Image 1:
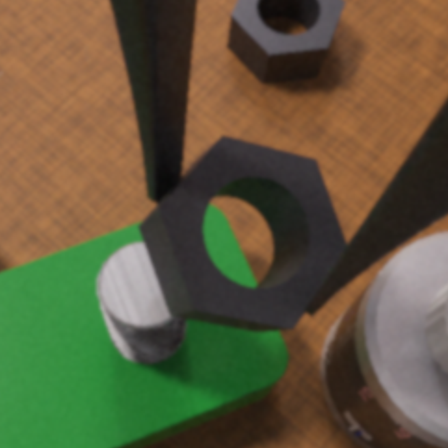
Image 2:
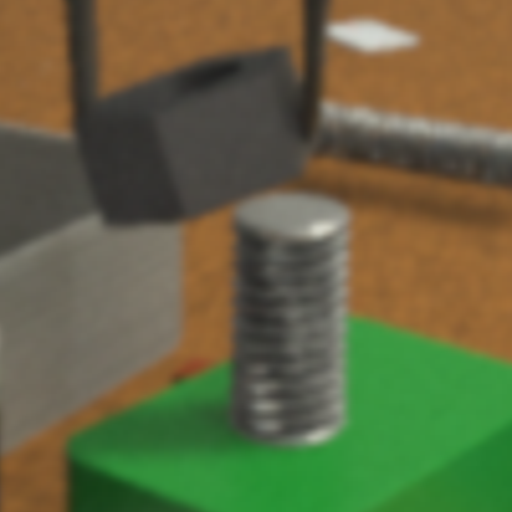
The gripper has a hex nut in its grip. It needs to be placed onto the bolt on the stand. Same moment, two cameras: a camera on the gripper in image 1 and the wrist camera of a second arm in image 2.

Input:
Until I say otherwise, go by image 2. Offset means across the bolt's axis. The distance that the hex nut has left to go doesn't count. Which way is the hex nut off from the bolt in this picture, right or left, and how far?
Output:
Left, 12 mm
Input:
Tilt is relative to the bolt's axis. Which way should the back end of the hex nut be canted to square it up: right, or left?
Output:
It should be canted right.
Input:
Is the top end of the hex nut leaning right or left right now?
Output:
Left
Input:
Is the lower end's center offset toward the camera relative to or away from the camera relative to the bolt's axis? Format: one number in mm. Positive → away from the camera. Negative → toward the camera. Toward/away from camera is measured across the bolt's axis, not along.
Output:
-12
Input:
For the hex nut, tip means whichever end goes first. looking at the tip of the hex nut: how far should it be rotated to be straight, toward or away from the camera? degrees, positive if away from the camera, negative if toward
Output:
+4°
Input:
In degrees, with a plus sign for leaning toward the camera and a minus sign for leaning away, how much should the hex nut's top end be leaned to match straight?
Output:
+4°
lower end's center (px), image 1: (226, 246)
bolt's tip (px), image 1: (144, 283)
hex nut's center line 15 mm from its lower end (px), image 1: (253, 233)
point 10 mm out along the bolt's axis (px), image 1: (142, 268)
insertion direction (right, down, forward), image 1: [-0.01, 0.32, 0.95]
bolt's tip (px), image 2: (291, 212)
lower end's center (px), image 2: (214, 185)
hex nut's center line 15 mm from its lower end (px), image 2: (185, 96)
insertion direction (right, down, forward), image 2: [-0.03, 0.98, 0.18]
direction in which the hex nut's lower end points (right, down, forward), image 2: [0.28, 0.95, 0.15]
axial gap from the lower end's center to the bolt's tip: 9 mm
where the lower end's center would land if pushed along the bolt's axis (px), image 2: (214, 237)
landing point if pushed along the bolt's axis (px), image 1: (222, 260)
